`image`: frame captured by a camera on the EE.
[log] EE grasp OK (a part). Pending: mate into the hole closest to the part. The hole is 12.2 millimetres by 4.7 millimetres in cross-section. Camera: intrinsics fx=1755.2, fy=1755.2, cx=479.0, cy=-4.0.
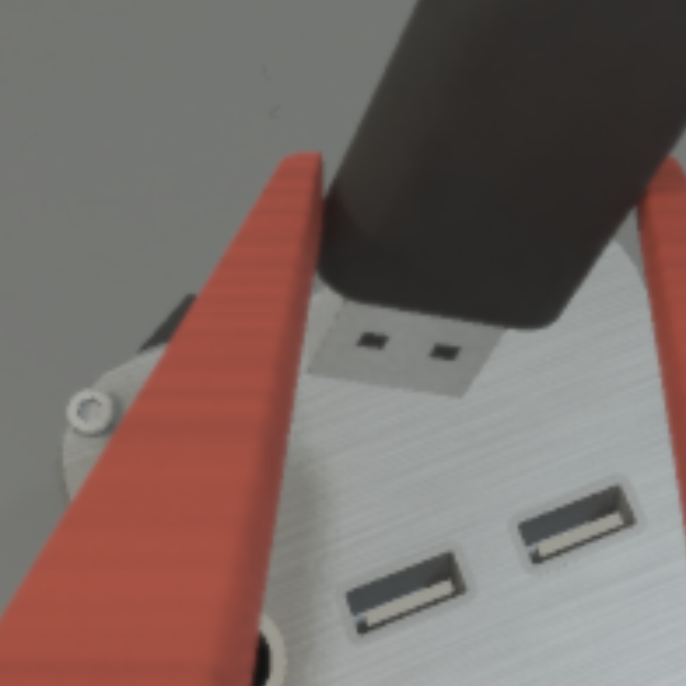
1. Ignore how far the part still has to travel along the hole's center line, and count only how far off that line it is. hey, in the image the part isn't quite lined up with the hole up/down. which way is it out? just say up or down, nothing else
up
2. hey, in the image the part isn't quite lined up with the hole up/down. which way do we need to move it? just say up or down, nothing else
down
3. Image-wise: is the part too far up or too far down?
Too far up
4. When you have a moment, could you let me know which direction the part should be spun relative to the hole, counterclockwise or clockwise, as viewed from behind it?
Counterclockwise
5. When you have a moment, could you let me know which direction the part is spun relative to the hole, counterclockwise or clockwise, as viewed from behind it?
Clockwise
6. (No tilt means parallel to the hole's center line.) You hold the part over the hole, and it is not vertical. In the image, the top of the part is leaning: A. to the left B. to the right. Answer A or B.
B
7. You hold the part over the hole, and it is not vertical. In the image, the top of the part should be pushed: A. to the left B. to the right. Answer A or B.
A
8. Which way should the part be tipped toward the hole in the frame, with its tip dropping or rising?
rising
